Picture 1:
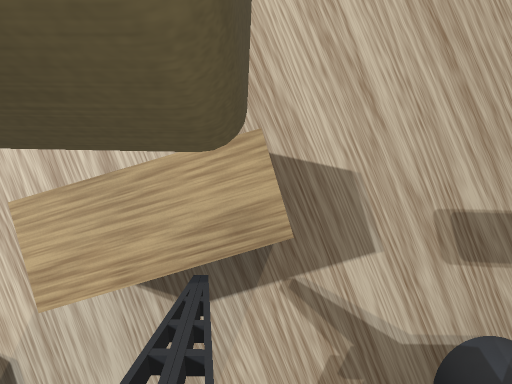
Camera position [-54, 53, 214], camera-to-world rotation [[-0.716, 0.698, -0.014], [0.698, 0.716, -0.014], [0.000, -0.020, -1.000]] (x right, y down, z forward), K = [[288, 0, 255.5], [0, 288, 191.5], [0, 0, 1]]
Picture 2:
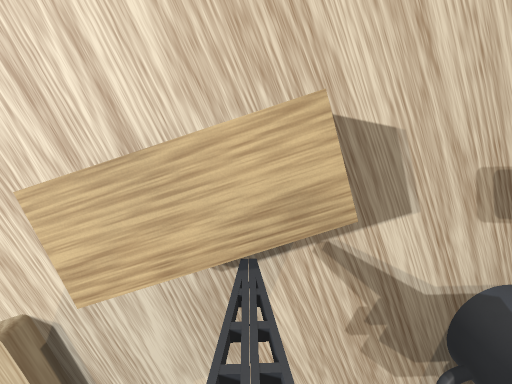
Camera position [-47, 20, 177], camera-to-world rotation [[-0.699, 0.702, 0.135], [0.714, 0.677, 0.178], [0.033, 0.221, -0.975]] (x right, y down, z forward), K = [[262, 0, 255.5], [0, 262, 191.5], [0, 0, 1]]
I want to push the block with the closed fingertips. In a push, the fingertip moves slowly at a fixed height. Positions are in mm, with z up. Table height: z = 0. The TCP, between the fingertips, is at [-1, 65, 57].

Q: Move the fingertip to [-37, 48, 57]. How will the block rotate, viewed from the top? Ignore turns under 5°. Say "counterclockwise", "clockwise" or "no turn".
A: counterclockwise

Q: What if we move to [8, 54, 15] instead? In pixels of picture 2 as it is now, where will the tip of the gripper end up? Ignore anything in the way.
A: [225, 231]
